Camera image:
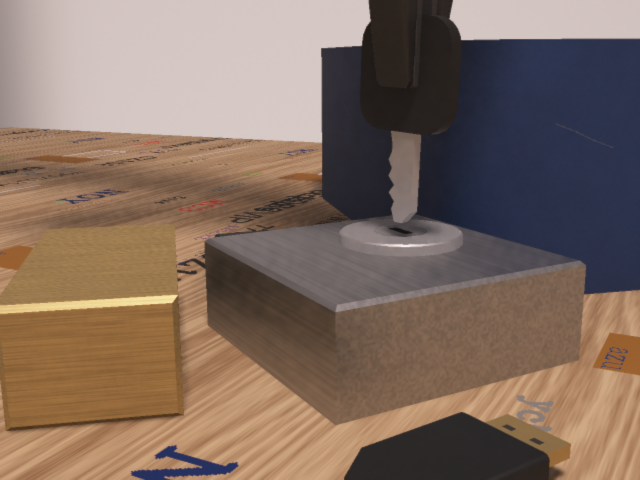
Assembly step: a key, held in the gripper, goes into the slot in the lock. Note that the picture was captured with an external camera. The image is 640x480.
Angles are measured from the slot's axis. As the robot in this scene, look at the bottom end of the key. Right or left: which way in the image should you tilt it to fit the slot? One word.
right
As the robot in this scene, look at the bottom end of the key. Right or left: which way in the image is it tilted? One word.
left
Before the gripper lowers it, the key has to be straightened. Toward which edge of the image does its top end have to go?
Left
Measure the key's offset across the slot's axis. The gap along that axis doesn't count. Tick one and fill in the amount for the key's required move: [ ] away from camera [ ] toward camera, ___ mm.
Away from camera, 7 mm
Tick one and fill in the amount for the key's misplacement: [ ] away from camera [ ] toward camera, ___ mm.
Toward camera, 7 mm
